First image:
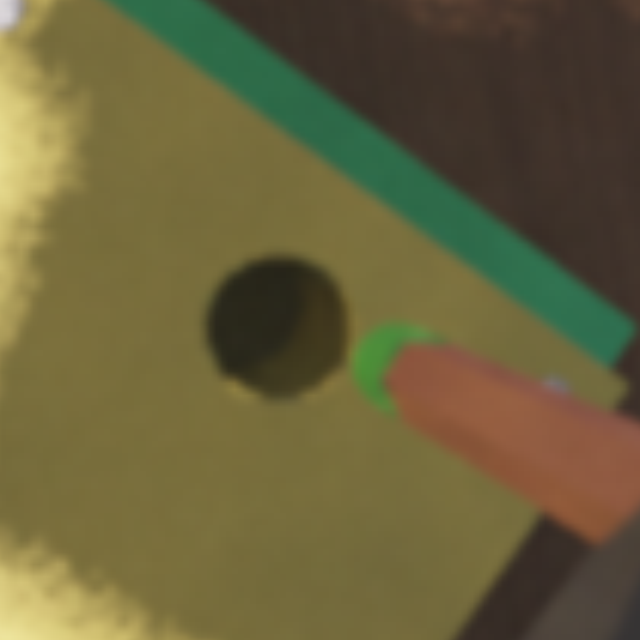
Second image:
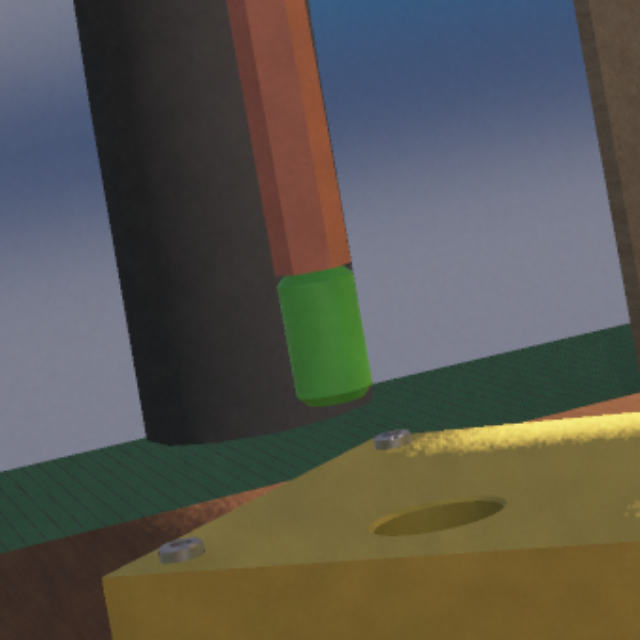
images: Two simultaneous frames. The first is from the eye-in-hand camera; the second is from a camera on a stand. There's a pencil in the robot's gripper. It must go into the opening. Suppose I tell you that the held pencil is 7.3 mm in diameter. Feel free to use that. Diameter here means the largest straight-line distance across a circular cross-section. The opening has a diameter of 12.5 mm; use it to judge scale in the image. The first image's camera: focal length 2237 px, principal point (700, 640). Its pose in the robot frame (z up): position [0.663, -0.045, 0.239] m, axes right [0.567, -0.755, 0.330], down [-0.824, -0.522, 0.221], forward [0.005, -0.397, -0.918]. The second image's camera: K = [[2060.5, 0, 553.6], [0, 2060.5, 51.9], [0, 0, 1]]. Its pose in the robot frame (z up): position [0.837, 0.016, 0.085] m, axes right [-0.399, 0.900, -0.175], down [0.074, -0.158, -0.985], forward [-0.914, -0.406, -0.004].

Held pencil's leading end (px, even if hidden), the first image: (394, 365)
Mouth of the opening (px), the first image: (280, 328)
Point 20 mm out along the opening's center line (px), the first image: (320, 351)
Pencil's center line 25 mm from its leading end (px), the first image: (464, 402)
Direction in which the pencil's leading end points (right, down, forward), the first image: [-0.33, -0.22, 0.92]
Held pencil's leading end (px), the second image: (336, 399)
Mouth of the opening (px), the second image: (438, 515)
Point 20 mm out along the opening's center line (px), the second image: (401, 308)
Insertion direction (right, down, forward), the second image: [0.17, 0.98, 0.00]
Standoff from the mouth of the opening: 12.4 mm
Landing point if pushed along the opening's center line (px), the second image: (359, 528)
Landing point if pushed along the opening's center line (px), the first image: (365, 350)
